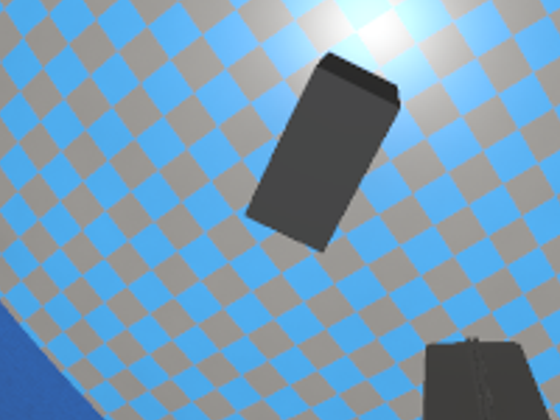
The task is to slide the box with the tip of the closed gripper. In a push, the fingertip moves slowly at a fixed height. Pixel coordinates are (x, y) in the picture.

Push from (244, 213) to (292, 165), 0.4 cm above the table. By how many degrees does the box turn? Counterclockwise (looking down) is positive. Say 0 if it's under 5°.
0
